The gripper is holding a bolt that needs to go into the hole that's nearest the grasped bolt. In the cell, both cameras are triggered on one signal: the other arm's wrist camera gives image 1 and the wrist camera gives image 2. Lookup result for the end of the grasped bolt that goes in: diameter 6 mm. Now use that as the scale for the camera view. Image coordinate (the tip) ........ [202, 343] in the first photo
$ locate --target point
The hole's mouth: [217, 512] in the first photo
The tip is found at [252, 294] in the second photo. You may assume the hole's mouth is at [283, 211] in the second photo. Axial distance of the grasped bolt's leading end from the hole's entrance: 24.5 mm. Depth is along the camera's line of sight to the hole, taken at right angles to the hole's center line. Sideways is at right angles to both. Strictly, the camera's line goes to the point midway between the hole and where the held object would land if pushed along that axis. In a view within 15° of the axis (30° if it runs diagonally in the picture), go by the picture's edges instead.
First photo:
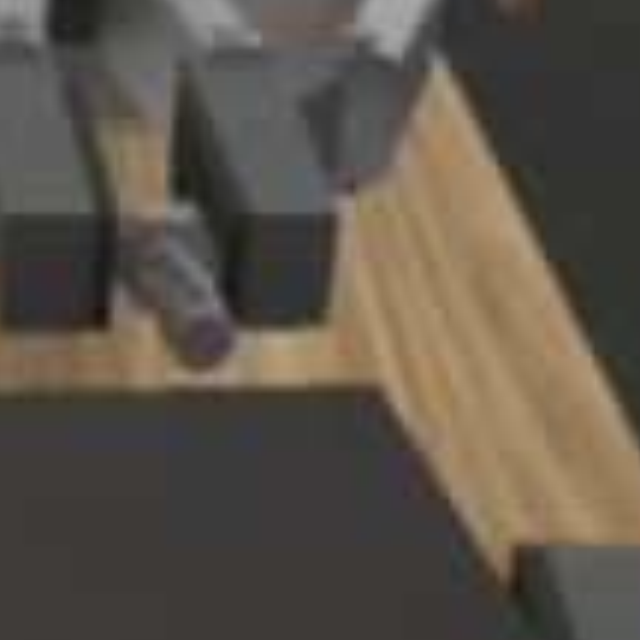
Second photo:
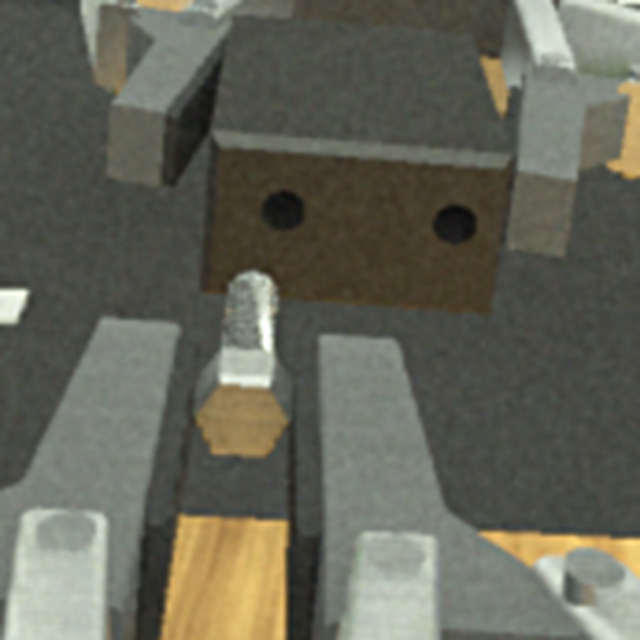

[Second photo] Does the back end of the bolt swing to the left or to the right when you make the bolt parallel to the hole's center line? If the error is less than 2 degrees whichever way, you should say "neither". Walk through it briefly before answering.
Tip at [252, 294]
20 mm back along its center line: [243, 404]
If it were straight, that would be at [243, 404]
The difference has a component of 0.0 px to the right
At about 9.68 px/mm, that's 0.0 / 9.68 = 0.0 mm
Its back end leans asin(0.0 / 20) = 0° that way
Final answer: neither
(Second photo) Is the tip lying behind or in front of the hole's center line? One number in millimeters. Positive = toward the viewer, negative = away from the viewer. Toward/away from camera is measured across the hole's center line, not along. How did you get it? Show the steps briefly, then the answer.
The second photo: tip at [252, 294], hole at [283, 211]
The first photo: tip at [202, 343], hole at [217, 512]
Let g be the gap along the axis, d the offset away from the second photo's camera, and s the offset to the right in the second photo
s ≈ -3.2 mm
In the second photo it looks 9.7 mm out along the axis: 0.48 g + 0.87 d + 0.02 s = 9.7
In the first photo it looks 13.1 mm out along the axis: 0.5 g - 0.79 d + 0.36 s = 13.1
Solving: g = 24.7 mm, d = -2.4 mm
Final answer: 2.4
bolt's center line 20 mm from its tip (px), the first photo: [164, 257]
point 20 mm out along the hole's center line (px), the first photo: [171, 393]
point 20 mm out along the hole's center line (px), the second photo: [279, 292]
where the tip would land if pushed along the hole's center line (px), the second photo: [261, 193]
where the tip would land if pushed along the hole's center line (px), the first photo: [263, 479]
